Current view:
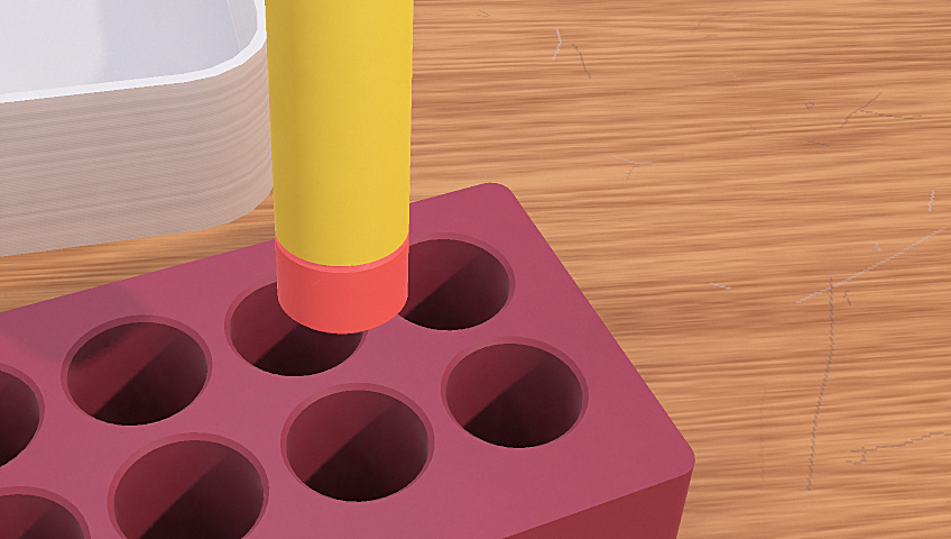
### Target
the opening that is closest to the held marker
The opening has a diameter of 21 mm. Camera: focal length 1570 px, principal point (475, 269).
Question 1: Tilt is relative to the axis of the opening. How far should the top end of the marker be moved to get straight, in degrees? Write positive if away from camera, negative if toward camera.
-8°
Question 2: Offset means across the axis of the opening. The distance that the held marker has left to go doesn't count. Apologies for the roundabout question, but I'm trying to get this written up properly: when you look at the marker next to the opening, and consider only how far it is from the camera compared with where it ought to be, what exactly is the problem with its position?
It's too close to the camera
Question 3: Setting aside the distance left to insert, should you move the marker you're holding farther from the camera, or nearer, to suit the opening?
Farther
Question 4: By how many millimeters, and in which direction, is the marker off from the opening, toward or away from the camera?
4.3 mm toward the camera
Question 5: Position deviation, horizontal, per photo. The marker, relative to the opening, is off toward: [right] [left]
Left
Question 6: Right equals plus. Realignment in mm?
2.0 mm
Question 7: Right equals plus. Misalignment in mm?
-2.0 mm
